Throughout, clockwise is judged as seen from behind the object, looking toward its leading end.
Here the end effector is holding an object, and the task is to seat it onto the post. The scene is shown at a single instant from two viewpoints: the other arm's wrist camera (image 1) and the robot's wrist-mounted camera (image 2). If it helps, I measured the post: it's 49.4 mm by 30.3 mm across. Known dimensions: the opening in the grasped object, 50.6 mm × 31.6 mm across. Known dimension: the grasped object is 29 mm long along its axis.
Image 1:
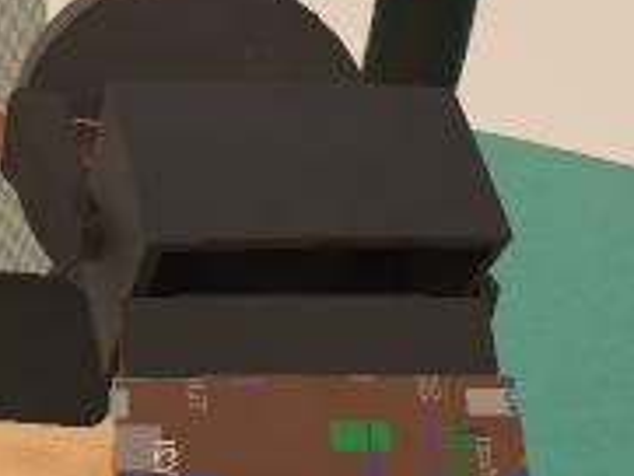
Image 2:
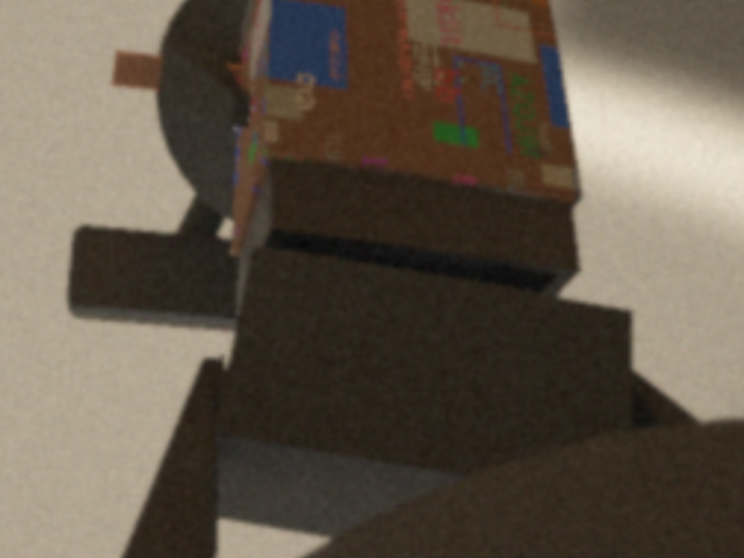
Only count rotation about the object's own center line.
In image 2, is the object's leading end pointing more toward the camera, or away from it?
Away

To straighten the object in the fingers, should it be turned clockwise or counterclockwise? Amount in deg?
0°

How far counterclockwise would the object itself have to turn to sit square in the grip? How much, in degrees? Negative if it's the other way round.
0
